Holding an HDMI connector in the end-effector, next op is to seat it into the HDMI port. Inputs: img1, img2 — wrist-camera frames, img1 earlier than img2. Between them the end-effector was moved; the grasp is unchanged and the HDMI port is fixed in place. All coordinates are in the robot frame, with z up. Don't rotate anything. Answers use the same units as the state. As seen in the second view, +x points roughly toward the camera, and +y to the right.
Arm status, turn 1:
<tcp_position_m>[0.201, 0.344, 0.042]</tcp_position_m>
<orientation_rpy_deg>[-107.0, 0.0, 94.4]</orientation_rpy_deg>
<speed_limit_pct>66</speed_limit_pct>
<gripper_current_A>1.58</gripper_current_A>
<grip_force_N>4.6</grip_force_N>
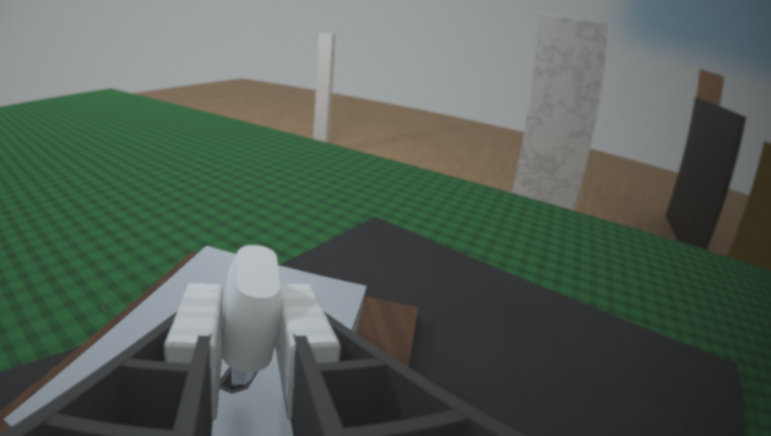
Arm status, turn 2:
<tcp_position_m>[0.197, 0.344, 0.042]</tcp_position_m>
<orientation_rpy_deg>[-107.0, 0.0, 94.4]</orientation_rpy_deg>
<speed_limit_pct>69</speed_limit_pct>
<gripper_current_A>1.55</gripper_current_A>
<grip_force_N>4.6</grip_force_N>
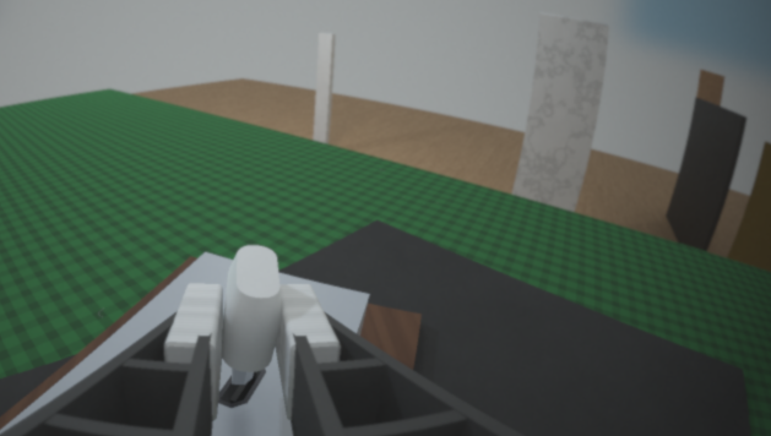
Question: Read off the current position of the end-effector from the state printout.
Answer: [0.197, 0.344, 0.042]

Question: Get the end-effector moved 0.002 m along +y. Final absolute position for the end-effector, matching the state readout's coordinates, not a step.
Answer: [0.197, 0.346, 0.042]

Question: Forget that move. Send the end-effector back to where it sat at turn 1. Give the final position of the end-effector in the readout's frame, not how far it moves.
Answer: [0.201, 0.344, 0.042]
